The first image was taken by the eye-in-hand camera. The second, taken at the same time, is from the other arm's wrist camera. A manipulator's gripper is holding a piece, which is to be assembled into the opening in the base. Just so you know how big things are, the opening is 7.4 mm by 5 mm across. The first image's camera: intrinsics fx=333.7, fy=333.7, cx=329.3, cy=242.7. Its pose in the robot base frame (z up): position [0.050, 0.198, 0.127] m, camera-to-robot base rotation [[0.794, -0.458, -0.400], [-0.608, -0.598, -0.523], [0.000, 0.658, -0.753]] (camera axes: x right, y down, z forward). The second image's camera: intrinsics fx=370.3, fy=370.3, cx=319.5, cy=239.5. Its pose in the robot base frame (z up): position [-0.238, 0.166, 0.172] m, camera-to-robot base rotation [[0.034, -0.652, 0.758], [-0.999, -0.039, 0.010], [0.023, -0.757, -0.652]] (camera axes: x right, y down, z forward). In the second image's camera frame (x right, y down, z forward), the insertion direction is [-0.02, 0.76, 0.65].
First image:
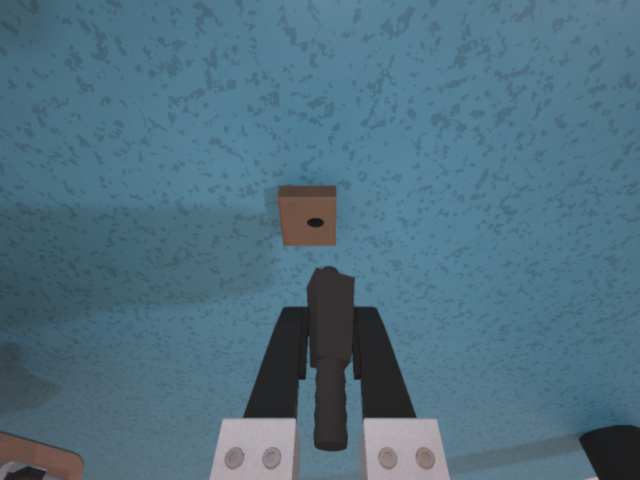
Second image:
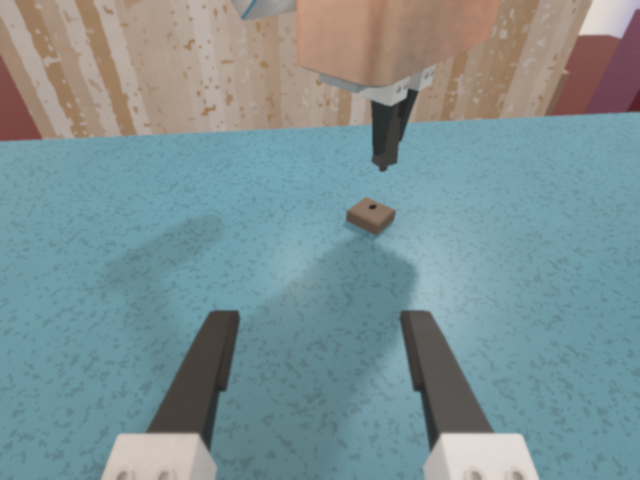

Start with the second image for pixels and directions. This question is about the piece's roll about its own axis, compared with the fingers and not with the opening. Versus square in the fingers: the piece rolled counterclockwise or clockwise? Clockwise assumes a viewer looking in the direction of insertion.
Clockwise
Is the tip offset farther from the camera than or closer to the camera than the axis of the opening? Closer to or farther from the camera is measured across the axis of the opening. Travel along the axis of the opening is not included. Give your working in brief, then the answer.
The second image: tip at (382,170), opening at (372,206)
The first image: tip at (330,269), opening at (315,222)
Let g be the gap along the axis, d the offset away from the second image's camera, and s the offset to the right in the second image
s ≈ 3.4 mm
In the second image it looks 26.4 mm out along the axis: 0.82 g + 0.57 d = 26.4
In the first image it looks 17.3 mm out along the axis: 0.61 g - 0.42 d + 0.67 s = 17.3
Solving: g = 28.4 mm, d = 5.5 mm
=> Farther
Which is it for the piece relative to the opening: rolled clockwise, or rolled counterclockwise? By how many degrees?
20 degrees clockwise
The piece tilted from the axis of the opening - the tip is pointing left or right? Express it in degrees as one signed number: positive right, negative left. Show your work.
Tip at (382,170)
30 mm back along its center line: (389,130)
If it were straight, that would be at (389,130)
The difference has a component of 0.0 px right
At about 1.54 px/mm, that's 0.0 / 1.54 = 0.0 mm
Its back end leans asin(0.0 / 30) = 0° that way
=> 0
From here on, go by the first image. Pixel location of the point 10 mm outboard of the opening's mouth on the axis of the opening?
(314,237)
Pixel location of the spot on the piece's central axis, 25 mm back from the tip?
(330,325)
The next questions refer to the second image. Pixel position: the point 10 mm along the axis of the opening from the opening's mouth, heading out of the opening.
(374,195)
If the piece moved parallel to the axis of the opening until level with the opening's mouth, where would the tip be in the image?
(377,203)
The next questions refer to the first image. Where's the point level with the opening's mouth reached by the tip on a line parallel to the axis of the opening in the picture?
(330,223)
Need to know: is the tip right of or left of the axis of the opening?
Right
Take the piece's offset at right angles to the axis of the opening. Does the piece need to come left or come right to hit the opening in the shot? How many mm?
Left, 6.5 mm
